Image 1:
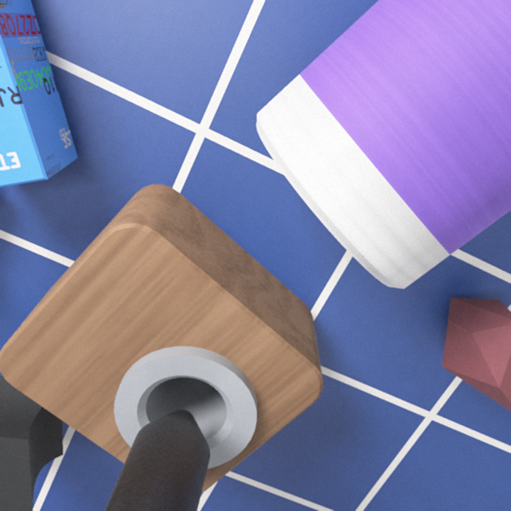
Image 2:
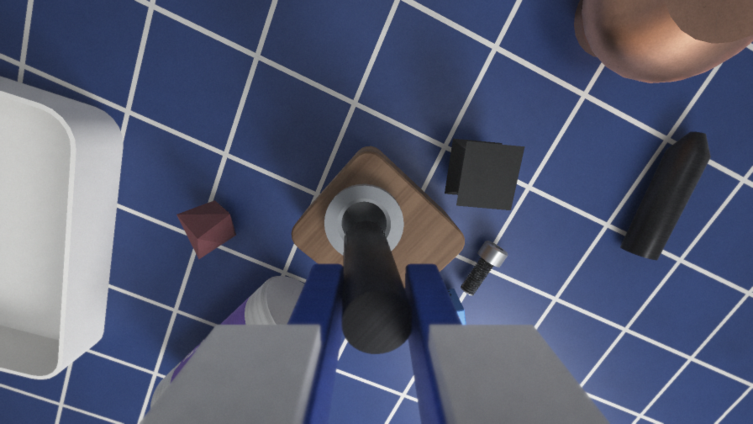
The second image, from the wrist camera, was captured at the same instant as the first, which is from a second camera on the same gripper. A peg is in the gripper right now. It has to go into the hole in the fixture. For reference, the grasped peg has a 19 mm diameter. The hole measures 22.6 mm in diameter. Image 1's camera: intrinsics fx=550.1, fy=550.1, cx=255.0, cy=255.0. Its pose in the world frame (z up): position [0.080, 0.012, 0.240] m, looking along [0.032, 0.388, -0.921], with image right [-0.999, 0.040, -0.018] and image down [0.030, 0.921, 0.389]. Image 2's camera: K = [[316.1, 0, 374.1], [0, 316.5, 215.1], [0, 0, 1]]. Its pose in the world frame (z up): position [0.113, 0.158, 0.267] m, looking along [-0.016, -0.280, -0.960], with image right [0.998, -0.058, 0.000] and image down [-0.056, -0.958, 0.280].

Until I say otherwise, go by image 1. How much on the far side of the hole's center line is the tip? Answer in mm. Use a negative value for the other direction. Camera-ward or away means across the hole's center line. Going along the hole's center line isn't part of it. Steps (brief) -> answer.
Image 1: tip at [182, 419], hole at [185, 415]
Image 2: tip at [363, 233], hole at [364, 224]
Let g be the gap along the axis, d the offset away from image 1's camera, and s the offset to the right in image 1
s ≈ -0.5 mm
In image 1 it looks 1.0 mm out along the axis: 0.64 g + 0.77 d = 1.0
In image 2 it looks 3.9 mm out along the axis: 0.31 g - 0.95 d - 0.08 s = 3.9
Solving: g = 4.6 mm, d = -2.6 mm
Final answer: -2.6
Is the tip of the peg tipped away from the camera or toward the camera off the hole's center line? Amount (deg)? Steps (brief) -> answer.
Tip at [182, 419]
20 mm back along its center line: [163, 477]
If it were straight, that would be at [170, 476]
The difference has a component of 1.8 px away from the camera
At about 3.29 px/mm, that's 1.8 / 3.29 = 0.5 mm
Its back end leans asin(0.5 / 20) = 1° that way, so its tip points toward the camera
Final answer: Toward, 1°
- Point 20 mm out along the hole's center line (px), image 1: [174, 470]
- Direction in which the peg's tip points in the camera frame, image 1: [0.10, -0.40, 0.91]
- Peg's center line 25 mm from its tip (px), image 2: [367, 252]
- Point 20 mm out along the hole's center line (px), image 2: [362, 239]
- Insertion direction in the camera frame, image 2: [0.00, -0.28, 0.96]
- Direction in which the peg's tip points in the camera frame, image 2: [-0.08, -0.27, 0.96]
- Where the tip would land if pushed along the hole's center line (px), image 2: [364, 229]
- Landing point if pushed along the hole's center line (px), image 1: [184, 407]
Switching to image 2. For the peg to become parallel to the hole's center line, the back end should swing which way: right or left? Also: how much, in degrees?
Left, 5°
